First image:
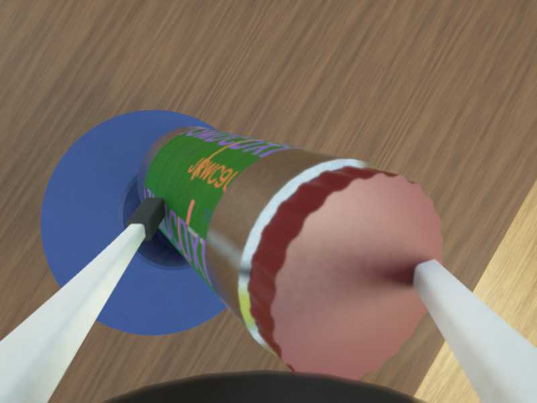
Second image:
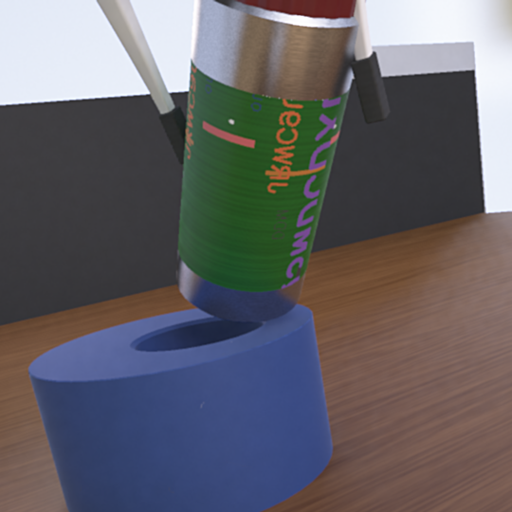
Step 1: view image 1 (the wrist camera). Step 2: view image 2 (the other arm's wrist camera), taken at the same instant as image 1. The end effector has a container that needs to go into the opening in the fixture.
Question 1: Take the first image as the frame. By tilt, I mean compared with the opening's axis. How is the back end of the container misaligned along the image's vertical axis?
Tilted down
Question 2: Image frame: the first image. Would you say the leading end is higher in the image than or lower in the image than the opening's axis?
Higher
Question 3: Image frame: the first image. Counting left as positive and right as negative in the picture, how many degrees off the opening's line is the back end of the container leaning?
-29°
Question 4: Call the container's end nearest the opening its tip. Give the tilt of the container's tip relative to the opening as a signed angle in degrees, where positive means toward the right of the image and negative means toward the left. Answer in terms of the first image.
-29°
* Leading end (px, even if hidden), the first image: [192, 181]
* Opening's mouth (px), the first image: [173, 215]
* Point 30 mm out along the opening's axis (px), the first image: [159, 215]
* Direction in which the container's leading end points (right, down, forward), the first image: [-0.48, -0.23, 0.84]
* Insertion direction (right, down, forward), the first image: [0.00, 0.02, 1.00]
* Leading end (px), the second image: [238, 285]
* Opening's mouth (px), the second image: [198, 331]
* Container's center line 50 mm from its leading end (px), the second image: [252, 193]
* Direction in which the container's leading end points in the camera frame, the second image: [-0.17, 0.72, 0.67]
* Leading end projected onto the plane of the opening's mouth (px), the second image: [245, 319]
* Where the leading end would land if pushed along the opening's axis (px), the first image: [197, 183]
